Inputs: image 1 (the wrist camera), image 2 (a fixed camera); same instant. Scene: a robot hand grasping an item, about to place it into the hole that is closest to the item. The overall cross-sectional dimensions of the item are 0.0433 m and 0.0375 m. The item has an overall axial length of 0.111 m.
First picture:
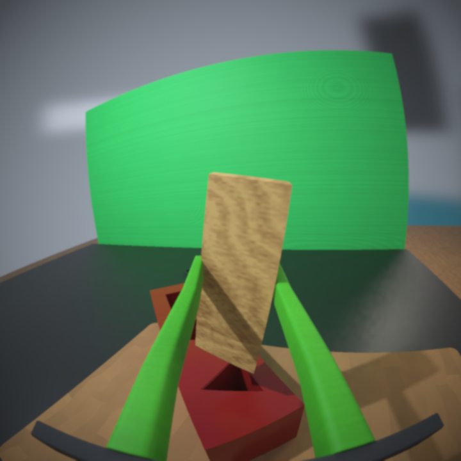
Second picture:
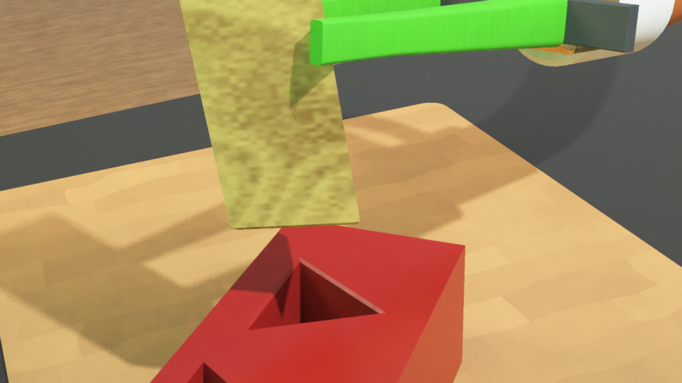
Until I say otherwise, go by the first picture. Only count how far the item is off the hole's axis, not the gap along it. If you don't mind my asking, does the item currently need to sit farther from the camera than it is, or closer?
farther
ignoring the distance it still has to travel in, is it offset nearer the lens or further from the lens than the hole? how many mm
nearer the lens, 2.2 mm
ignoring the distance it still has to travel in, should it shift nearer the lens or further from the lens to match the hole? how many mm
further from the lens, 2.2 mm
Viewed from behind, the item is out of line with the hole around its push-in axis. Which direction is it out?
Clockwise
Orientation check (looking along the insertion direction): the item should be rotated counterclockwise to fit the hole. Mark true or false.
True
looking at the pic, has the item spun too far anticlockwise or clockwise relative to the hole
clockwise
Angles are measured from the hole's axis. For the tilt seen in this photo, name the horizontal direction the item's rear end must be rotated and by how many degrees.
Left, 11°
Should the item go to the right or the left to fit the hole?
It should go to the left.
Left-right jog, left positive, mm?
0.7 mm
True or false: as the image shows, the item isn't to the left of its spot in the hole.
True
